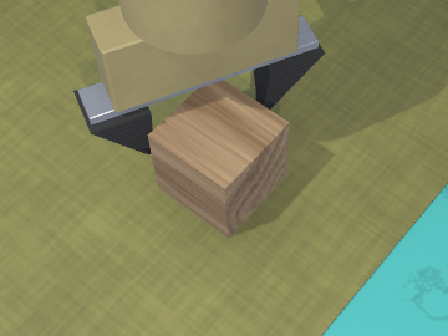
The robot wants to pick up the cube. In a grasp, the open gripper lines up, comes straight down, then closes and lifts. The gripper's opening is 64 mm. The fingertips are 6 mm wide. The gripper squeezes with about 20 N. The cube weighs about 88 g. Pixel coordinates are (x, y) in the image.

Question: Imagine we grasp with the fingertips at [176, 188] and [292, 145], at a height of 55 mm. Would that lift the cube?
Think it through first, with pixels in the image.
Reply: Way in: clear.
Between the pads: nothing. They close 2 mm short of it.
Answer: No
